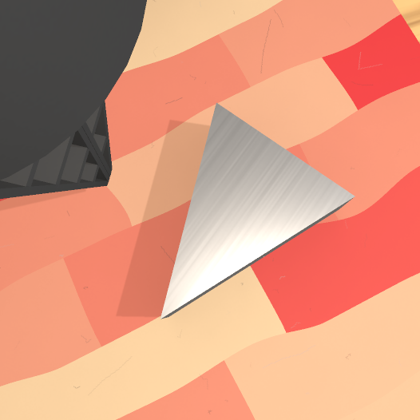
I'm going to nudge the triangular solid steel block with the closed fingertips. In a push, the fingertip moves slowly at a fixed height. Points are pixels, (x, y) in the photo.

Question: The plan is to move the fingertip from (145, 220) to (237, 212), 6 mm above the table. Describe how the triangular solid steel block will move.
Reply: It slides along with almost no turn.
